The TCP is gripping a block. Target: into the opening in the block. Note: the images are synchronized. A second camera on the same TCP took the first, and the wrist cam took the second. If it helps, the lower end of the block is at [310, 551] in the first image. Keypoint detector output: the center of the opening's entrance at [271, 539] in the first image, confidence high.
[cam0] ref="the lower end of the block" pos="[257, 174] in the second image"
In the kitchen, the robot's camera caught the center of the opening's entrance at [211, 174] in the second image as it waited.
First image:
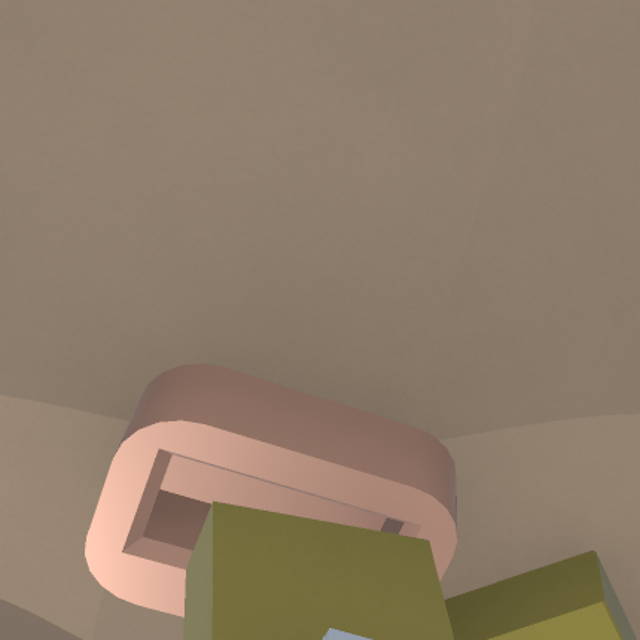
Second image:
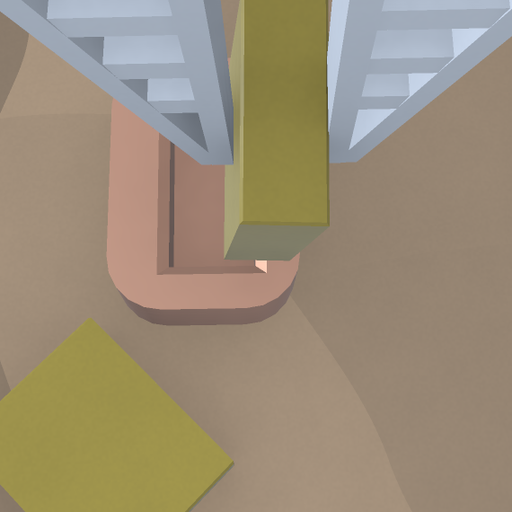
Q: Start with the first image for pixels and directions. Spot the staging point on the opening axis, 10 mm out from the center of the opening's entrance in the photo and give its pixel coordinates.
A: [261, 590]

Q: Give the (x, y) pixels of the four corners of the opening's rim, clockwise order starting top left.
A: [169, 463], [403, 531], [366, 608], [138, 546]

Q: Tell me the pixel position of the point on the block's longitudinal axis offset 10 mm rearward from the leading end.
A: [316, 606]

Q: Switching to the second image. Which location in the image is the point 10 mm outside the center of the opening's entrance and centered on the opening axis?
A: [209, 151]

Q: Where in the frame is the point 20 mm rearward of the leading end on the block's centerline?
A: [269, 143]

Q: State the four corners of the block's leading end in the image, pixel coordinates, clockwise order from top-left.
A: [227, 91], [287, 94], [286, 258], [226, 257]

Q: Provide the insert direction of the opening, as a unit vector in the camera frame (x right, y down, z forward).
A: [-0.03, 0.28, 0.96]

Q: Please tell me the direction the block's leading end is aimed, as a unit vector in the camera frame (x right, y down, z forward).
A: [-0.10, 0.11, 0.99]

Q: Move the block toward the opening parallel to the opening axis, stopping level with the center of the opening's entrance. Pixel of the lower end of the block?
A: [255, 194]

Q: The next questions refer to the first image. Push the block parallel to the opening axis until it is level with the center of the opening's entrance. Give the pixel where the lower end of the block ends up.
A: [317, 504]

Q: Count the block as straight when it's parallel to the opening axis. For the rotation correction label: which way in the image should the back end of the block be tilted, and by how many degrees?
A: Left, 10°

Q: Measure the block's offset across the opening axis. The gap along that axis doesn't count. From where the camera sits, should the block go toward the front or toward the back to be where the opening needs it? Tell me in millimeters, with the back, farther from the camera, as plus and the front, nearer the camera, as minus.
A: +7.5 mm

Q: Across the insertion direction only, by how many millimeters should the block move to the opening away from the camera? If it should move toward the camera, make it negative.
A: +7.5 mm

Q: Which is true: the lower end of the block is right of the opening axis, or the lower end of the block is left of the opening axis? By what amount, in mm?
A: 5.6 mm right

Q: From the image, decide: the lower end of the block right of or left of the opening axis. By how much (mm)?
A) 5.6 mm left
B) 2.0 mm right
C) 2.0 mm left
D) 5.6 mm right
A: D

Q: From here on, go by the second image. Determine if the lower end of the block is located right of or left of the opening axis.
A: right

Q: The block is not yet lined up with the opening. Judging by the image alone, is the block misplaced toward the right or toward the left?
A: Toward the right
